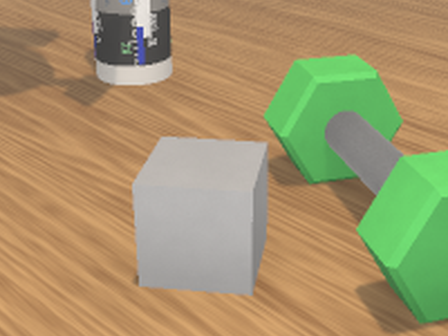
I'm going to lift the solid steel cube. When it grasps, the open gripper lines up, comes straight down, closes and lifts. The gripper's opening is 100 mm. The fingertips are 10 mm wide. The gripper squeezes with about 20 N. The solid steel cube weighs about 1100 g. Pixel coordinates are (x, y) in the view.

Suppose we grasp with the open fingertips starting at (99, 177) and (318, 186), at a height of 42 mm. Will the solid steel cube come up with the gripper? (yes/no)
yes
